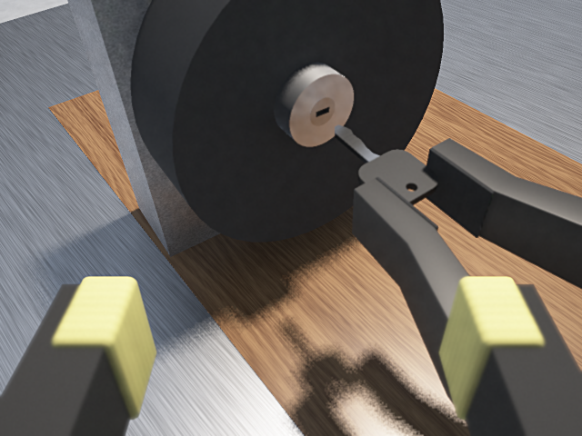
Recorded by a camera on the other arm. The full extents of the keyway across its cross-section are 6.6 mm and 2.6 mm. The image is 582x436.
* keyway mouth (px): (322, 111)
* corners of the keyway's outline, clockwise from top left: (315, 111), (329, 106), (329, 112), (315, 117)
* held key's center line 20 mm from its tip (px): (369, 155)
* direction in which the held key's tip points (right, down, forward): [-0.57, -0.62, 0.55]
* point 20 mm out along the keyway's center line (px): (354, 136)
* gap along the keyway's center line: 9.0 mm
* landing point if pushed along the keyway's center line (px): (322, 117)
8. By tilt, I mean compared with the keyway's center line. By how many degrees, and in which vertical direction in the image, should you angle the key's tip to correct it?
2° down
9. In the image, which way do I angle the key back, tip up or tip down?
Tip down
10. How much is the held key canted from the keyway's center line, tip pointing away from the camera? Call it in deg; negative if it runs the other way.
-2
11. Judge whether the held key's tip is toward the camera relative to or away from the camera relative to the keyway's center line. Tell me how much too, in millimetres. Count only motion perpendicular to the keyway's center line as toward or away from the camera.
2.0 mm away
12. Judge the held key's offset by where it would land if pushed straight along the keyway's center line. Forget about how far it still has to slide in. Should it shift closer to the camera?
Yes
